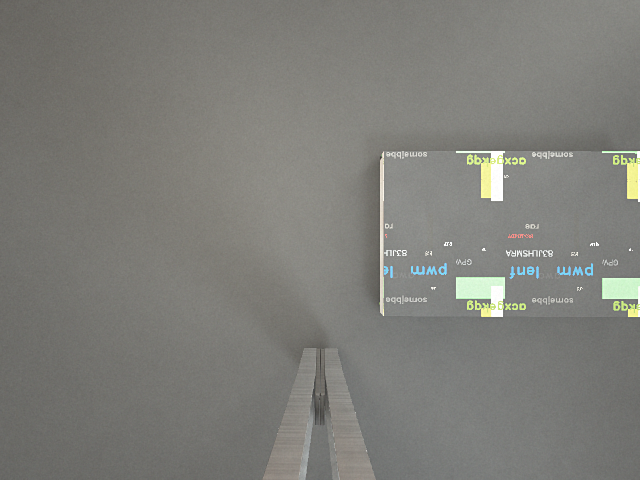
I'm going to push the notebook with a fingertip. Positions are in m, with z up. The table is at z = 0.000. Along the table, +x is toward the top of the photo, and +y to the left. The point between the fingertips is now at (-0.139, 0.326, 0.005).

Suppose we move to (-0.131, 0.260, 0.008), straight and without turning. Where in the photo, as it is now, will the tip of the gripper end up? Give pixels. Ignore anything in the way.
(451, 347)

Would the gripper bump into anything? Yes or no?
No

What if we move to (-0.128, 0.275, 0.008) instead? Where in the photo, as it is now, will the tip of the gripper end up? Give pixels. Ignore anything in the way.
(421, 341)
